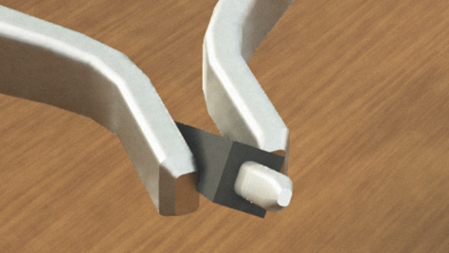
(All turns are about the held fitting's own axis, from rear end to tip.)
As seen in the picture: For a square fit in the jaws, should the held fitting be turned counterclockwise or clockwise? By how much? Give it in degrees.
counterclockwise, 31°
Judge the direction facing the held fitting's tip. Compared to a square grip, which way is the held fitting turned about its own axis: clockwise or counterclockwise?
clockwise
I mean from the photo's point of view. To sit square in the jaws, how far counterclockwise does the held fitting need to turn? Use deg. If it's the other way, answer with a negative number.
+31
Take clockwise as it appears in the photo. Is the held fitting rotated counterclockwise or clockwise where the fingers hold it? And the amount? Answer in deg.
clockwise, 31°
